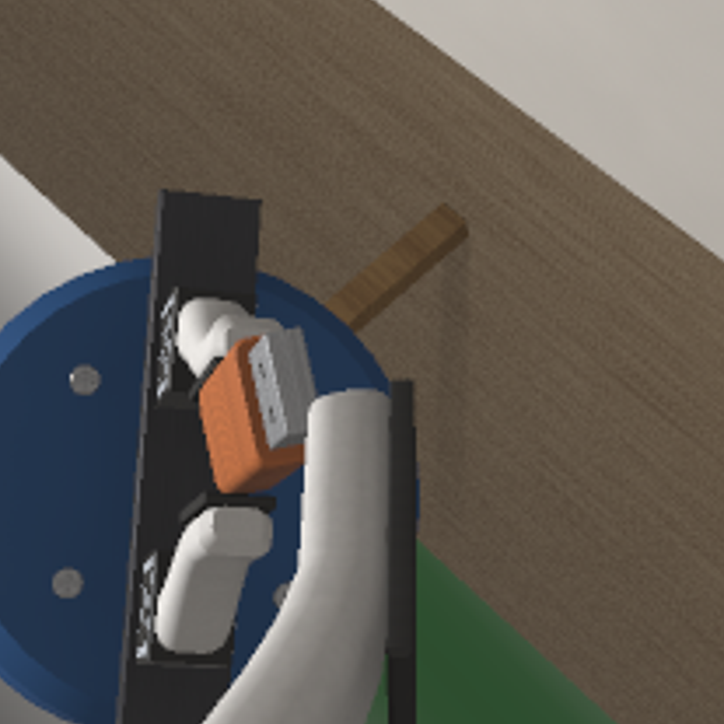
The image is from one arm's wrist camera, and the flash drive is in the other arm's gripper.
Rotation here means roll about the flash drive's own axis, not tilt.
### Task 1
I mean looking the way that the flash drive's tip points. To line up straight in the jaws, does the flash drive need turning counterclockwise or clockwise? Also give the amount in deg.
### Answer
Counterclockwise, 16.0 degrees
